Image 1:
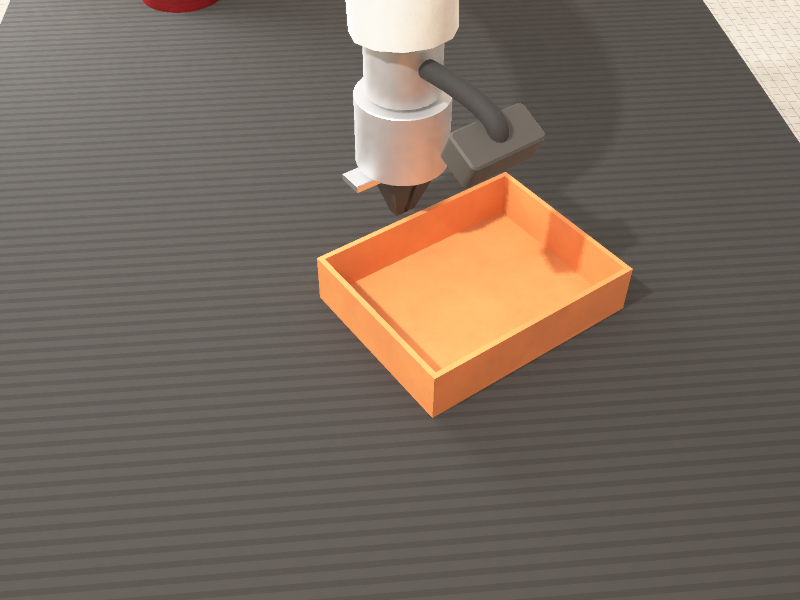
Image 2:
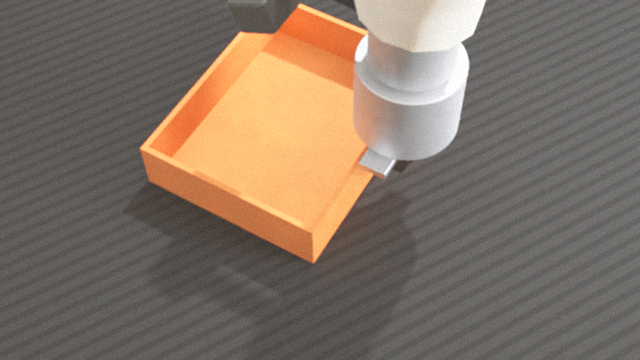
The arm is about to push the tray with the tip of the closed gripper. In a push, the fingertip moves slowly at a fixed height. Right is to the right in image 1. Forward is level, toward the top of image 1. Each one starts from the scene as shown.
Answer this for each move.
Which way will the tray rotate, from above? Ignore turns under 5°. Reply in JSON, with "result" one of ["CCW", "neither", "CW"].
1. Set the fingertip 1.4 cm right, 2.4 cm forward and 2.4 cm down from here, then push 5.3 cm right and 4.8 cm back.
{"result": "CW"}
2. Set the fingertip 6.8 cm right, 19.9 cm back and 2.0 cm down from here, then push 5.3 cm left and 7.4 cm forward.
{"result": "CW"}
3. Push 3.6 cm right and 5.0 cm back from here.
{"result": "neither"}
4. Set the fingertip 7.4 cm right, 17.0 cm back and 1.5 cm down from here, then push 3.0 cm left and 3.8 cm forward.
{"result": "CW"}
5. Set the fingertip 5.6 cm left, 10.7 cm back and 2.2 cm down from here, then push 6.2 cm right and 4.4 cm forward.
{"result": "CW"}
